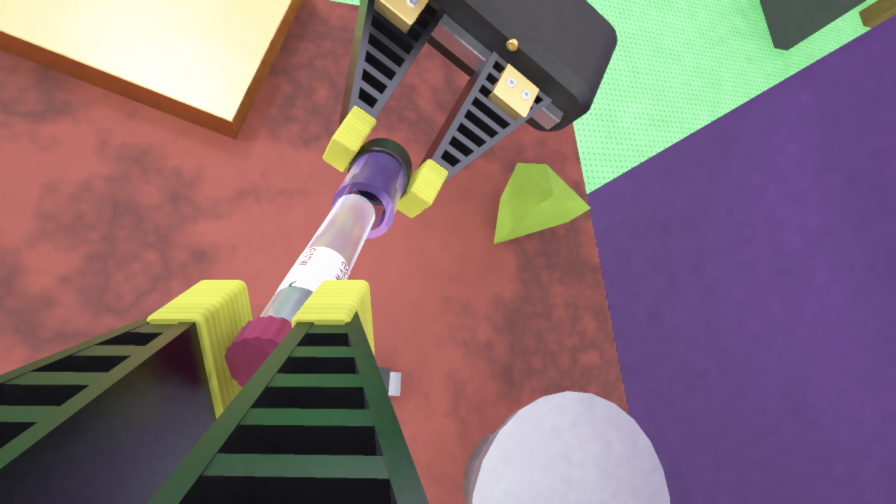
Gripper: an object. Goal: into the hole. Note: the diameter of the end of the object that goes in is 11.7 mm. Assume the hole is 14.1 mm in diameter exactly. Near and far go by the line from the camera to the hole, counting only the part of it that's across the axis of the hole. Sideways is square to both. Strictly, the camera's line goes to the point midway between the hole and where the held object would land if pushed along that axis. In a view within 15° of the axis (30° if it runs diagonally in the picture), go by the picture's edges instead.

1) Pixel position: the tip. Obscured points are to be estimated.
(356, 211)
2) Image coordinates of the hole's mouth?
(362, 211)
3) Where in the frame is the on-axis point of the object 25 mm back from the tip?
(330, 255)
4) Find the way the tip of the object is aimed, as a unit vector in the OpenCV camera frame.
[0.07, -0.51, 0.86]
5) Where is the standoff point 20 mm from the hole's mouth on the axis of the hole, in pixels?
(348, 242)
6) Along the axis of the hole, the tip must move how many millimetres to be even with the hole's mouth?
7.4 mm
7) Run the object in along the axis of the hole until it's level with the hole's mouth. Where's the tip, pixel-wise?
(361, 201)
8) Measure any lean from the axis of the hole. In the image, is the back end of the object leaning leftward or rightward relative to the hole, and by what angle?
Leftward, 2°
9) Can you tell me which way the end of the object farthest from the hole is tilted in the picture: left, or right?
Left
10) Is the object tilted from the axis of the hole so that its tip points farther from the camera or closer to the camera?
closer
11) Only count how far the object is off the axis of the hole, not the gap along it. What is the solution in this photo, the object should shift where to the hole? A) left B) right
B
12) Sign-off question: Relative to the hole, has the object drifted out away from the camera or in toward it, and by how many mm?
In toward the camera, 2.9 mm
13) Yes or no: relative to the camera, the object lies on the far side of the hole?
No
